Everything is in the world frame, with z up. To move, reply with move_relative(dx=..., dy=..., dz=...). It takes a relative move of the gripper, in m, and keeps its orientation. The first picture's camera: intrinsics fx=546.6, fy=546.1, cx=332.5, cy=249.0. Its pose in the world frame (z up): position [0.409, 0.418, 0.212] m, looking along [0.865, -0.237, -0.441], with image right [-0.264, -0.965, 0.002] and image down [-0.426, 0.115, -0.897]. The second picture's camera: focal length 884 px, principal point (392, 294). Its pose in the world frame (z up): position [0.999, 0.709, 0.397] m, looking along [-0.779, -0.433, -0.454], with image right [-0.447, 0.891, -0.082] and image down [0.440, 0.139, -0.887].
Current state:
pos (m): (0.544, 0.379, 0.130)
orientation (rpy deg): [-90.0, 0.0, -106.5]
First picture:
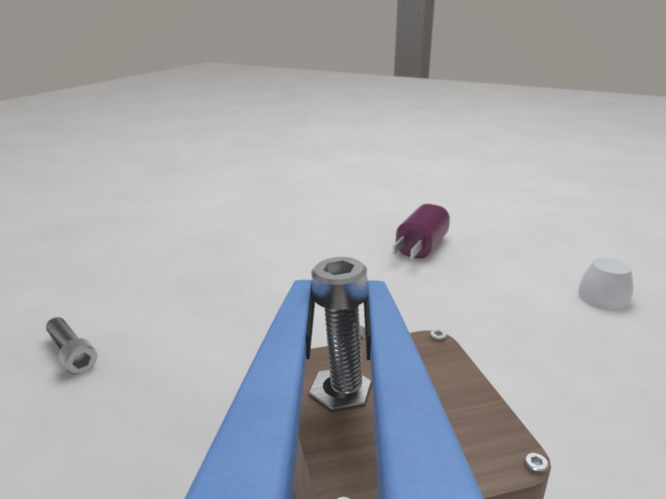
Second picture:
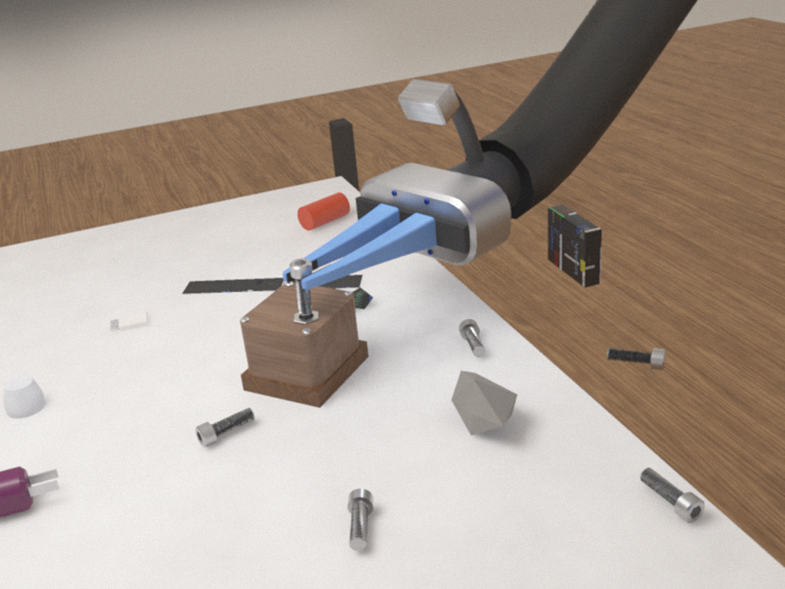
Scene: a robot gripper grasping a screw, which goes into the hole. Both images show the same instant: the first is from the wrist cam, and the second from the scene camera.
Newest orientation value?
[-90.0, 0.0, -106.5]
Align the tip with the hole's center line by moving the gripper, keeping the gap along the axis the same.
move_relative(dx=0.002, dy=0.001, dz=0.000)
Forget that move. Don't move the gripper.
move_relative(dx=0.000, dy=0.000, dz=0.000)
